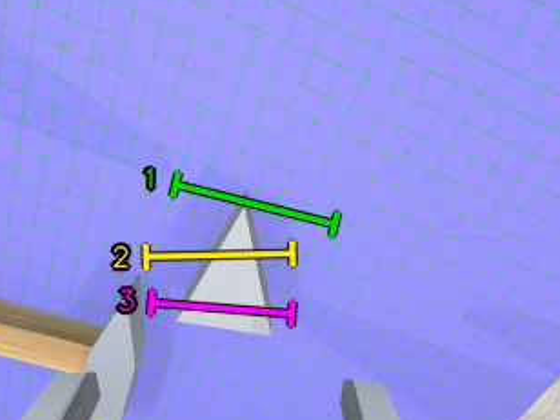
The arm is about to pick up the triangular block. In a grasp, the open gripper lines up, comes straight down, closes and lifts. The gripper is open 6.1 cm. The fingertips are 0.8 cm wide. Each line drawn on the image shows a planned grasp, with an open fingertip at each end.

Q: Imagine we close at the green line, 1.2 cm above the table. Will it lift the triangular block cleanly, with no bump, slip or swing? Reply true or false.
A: true
